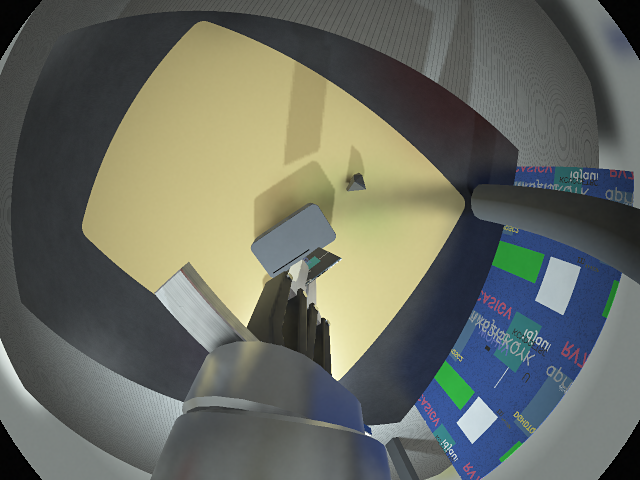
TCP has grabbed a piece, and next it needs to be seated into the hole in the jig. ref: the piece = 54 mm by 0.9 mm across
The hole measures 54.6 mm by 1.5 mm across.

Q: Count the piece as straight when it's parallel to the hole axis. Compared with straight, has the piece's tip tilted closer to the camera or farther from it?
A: Farther from the camera.
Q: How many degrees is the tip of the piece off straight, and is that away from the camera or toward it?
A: 8°, away from the camera
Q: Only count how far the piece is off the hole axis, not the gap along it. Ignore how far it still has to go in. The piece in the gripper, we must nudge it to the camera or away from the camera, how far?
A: Away from the camera, 10.2 mm.
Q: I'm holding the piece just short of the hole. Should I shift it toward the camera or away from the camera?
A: I should shift it away from the camera.
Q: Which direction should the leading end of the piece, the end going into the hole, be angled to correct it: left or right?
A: right
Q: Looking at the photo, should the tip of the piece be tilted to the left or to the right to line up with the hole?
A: To the right.
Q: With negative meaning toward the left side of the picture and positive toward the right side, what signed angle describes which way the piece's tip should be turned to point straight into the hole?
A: +3°
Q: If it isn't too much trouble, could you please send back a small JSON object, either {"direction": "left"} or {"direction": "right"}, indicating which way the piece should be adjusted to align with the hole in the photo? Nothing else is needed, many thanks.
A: {"direction": "left"}
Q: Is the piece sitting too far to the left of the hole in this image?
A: No
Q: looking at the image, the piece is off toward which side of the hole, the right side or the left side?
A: the right side
